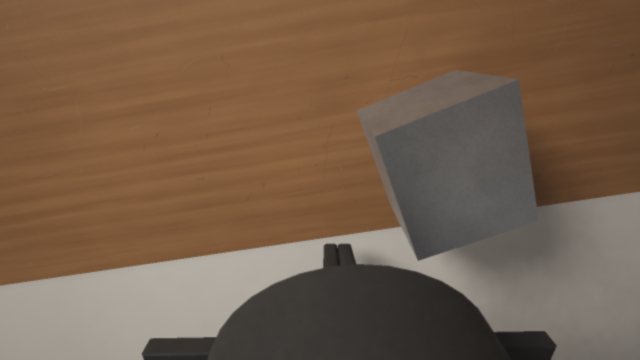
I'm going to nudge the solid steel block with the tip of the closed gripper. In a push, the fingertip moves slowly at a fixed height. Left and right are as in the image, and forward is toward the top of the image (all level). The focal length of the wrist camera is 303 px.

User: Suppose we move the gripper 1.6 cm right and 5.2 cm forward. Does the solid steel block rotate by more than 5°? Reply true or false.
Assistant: true

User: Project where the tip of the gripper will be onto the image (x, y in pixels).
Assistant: (379, 141)

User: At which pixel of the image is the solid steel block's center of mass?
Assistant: (437, 159)

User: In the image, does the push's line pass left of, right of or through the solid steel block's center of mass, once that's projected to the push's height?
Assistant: Left of it
